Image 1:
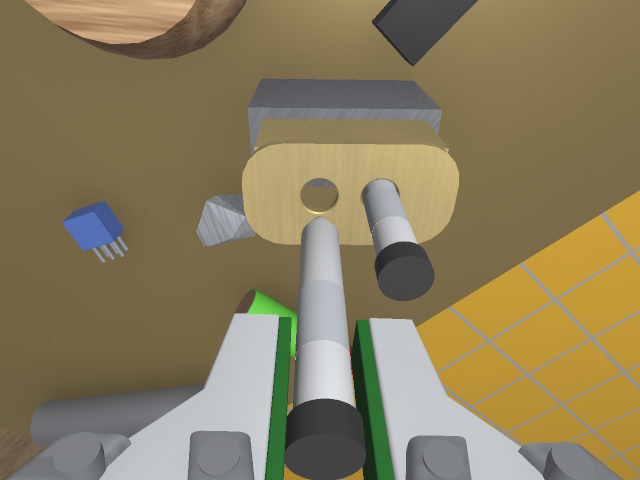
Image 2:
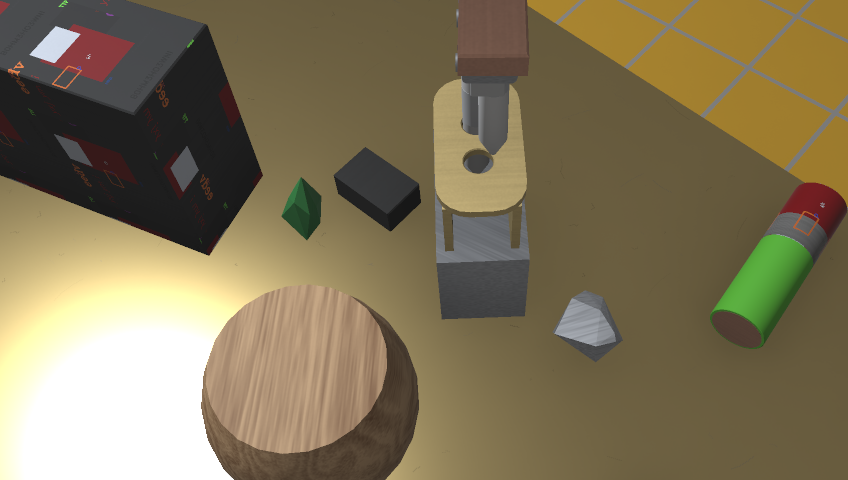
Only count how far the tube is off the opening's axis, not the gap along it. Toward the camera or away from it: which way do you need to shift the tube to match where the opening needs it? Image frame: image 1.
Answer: Toward
